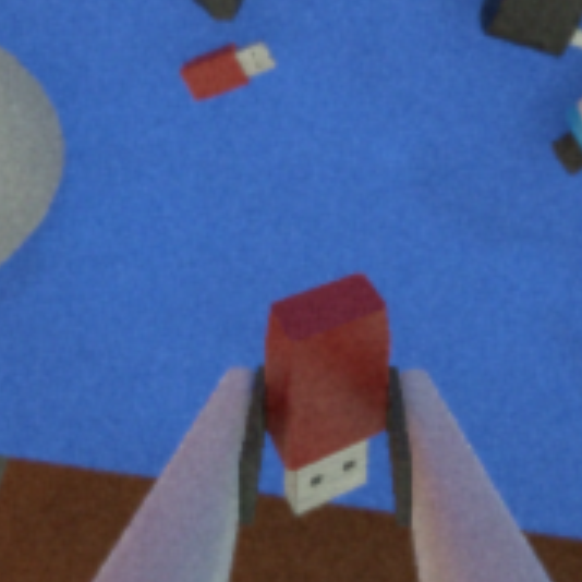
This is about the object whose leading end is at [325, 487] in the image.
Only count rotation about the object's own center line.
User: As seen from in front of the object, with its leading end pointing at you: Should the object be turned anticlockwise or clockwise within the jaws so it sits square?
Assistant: Anticlockwise
